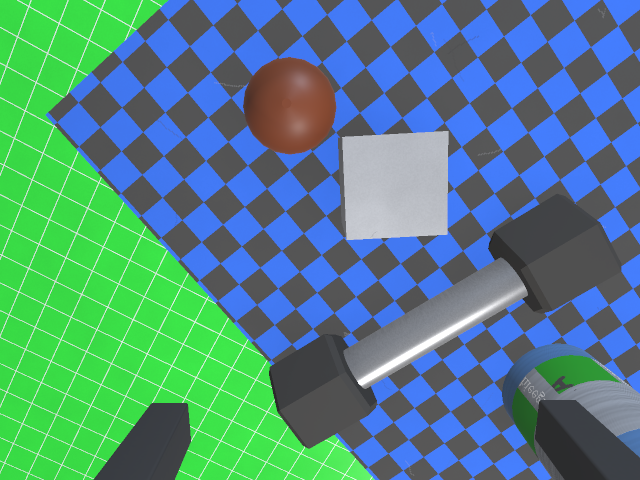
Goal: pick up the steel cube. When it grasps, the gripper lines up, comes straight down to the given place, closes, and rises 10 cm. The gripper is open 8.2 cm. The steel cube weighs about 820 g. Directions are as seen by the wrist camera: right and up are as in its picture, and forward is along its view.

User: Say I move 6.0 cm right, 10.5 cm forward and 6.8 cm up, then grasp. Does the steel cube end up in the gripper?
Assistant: No.
